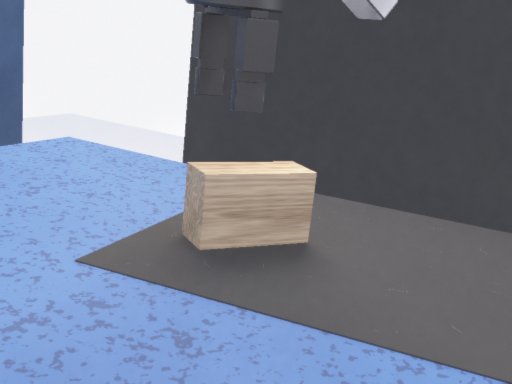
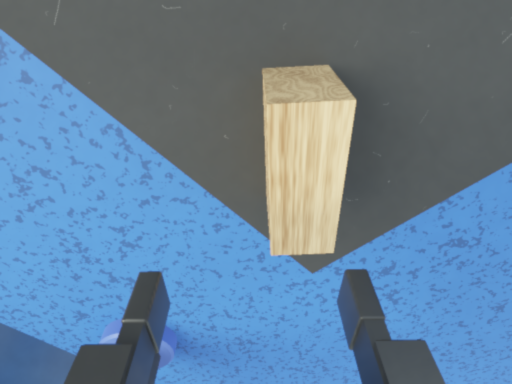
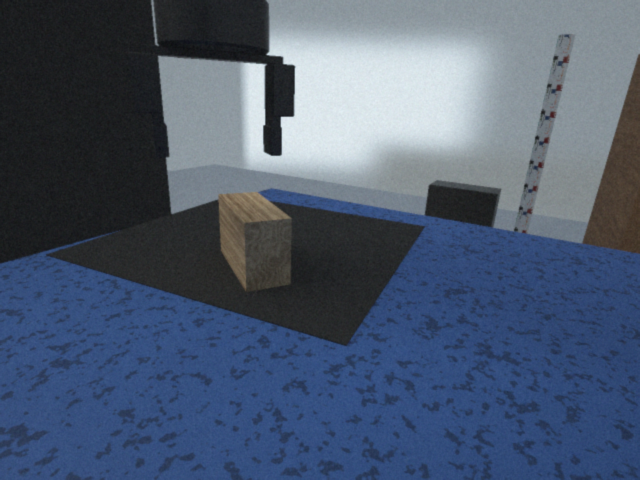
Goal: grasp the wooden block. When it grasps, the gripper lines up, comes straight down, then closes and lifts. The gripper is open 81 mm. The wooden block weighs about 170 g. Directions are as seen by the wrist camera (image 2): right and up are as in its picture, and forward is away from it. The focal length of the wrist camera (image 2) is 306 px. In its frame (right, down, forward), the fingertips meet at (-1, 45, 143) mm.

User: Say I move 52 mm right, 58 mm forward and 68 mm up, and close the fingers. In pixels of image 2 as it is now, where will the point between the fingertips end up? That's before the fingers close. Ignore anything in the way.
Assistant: (334, 155)

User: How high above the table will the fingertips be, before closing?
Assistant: 29 mm

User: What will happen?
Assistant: A finger hits the wooden block on the way in.

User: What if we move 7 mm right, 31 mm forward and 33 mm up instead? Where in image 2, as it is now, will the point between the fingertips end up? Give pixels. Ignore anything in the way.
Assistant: (267, 212)

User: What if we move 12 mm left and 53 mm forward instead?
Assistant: (235, 261)

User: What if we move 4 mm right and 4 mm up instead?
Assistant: (262, 279)
